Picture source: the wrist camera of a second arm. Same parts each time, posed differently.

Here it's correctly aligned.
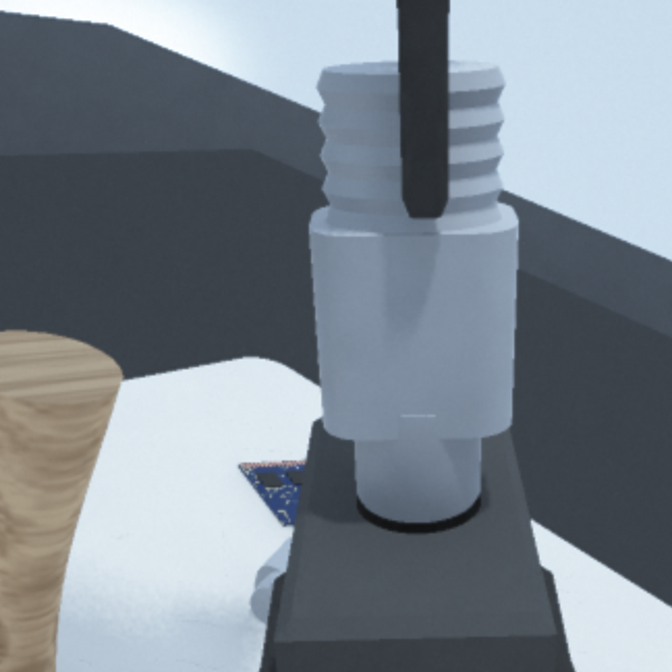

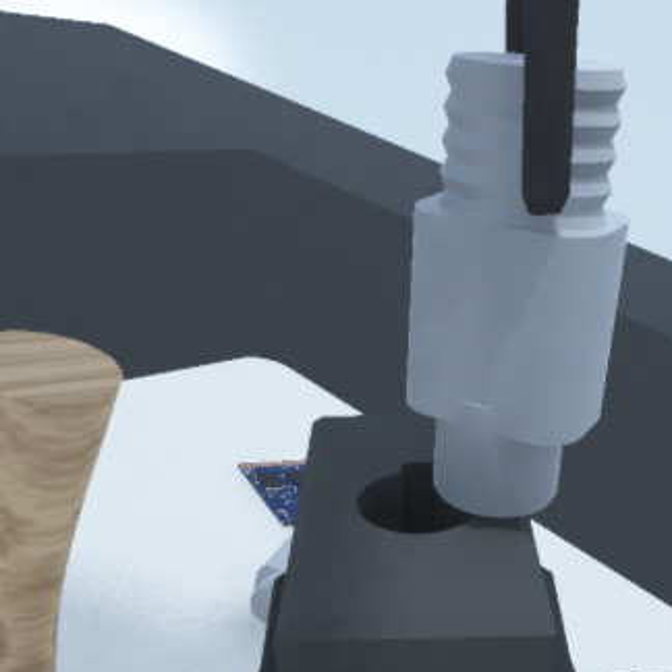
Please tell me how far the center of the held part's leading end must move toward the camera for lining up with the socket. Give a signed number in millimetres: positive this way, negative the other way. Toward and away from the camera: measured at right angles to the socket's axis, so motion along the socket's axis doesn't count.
0.6

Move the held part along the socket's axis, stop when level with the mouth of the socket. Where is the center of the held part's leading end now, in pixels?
(493, 498)

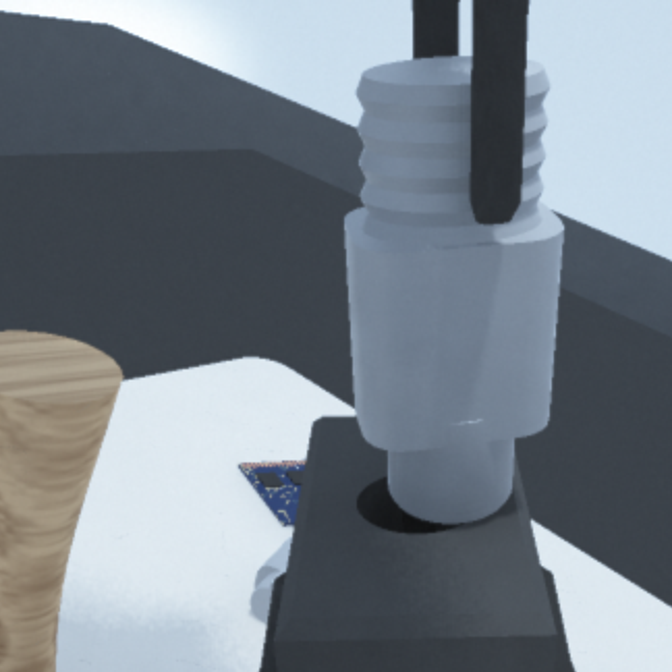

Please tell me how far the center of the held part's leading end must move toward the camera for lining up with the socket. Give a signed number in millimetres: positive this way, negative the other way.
0.3

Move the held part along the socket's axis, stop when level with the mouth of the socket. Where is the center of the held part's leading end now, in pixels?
(450, 499)

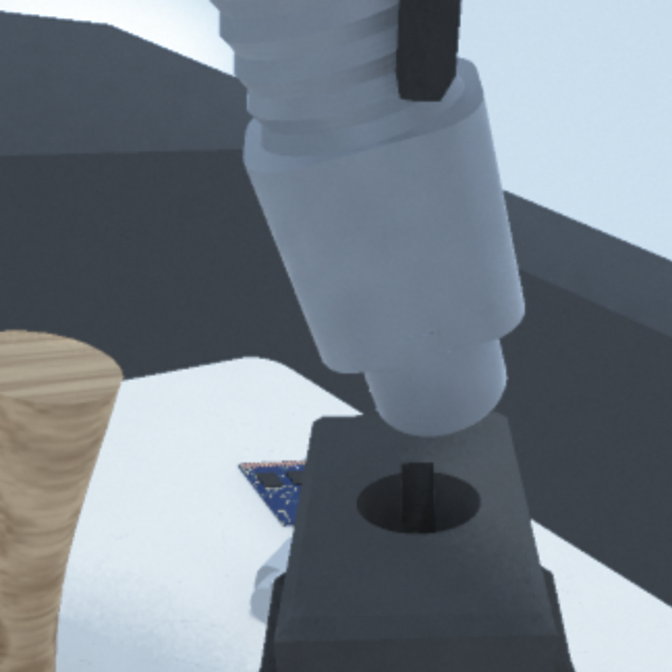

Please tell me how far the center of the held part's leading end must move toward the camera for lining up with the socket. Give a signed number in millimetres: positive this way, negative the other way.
-2.6

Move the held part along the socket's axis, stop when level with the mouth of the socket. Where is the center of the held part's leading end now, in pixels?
(442, 511)

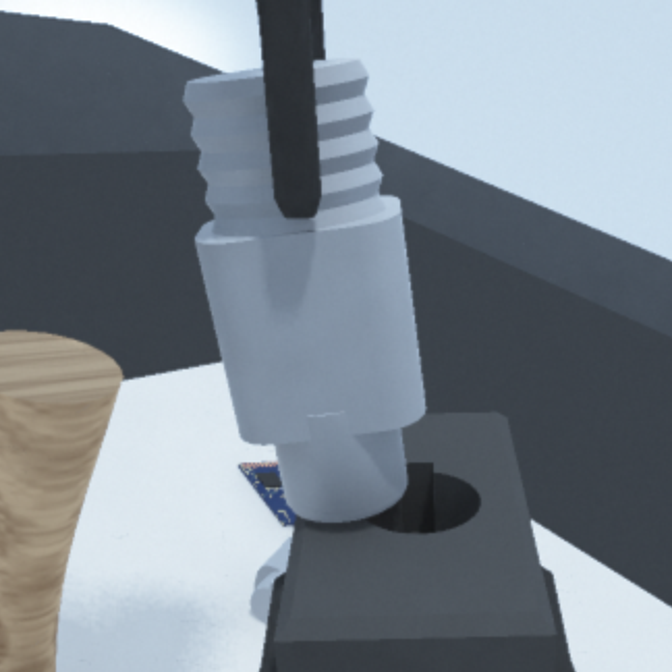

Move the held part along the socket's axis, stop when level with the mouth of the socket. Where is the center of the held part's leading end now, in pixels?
(348, 502)
